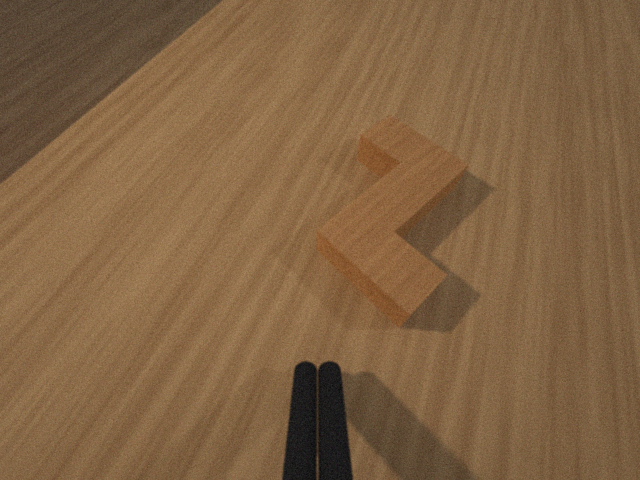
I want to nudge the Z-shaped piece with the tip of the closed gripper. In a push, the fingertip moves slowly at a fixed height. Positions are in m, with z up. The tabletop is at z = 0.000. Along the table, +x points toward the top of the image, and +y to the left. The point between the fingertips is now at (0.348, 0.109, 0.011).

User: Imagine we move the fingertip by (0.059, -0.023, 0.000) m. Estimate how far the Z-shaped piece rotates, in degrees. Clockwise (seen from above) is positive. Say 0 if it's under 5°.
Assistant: 0

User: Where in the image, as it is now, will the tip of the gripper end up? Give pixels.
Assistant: (362, 248)

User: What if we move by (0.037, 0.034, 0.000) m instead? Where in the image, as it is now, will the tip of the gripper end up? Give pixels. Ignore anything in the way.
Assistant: (247, 287)

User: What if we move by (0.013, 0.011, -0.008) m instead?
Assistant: (292, 343)

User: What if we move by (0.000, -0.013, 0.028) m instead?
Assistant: (356, 360)
